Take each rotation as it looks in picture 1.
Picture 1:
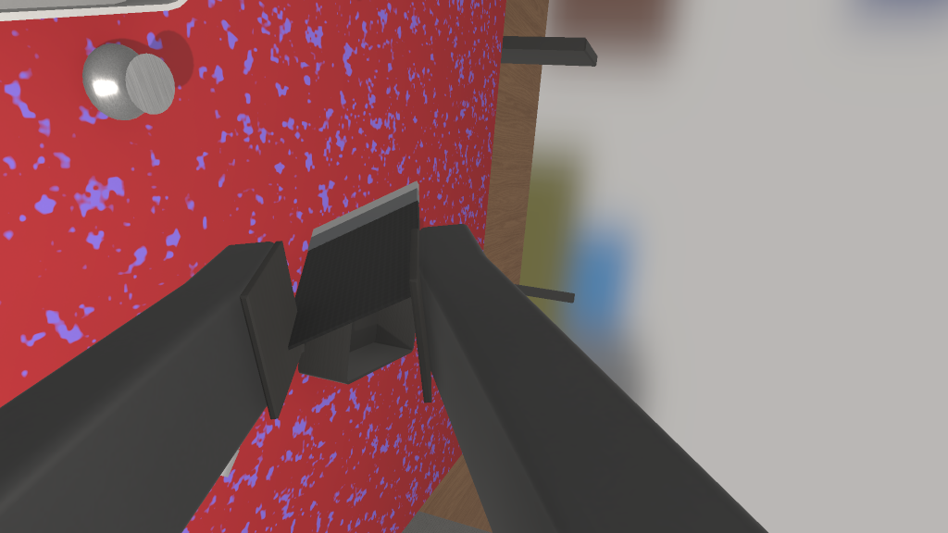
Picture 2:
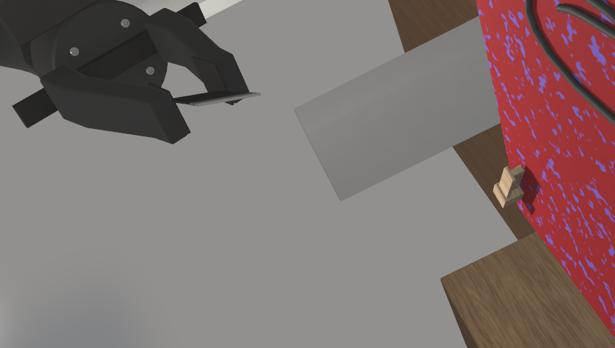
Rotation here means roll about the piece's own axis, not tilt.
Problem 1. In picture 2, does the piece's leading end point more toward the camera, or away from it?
toward
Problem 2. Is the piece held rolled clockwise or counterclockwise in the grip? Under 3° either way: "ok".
counterclockwise
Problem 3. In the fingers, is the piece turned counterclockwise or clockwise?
counterclockwise
